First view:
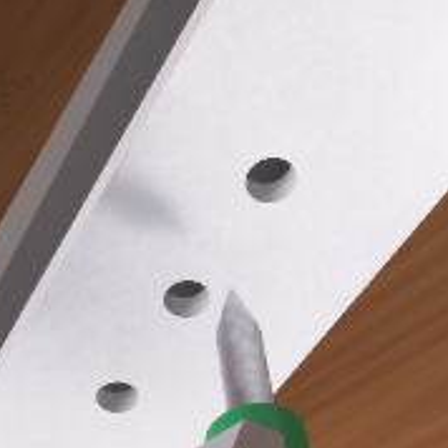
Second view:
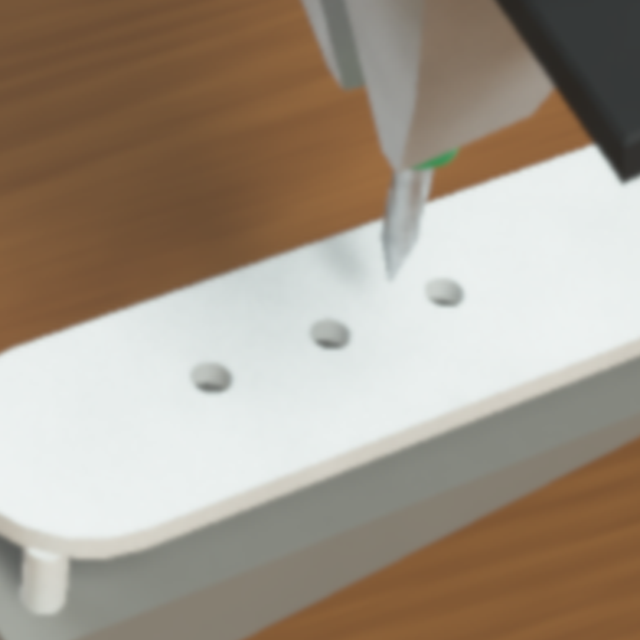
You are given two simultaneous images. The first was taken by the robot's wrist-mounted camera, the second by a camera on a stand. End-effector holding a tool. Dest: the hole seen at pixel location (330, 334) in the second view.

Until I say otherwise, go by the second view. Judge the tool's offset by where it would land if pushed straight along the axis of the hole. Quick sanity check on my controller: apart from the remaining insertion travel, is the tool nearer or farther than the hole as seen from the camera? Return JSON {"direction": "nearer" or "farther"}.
{"direction": "farther"}
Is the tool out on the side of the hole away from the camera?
Yes
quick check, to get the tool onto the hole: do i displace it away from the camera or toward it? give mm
toward the camera, 4.3 mm
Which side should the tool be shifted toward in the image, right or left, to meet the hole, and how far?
Left, 5.6 mm
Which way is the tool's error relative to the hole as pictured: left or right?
Right
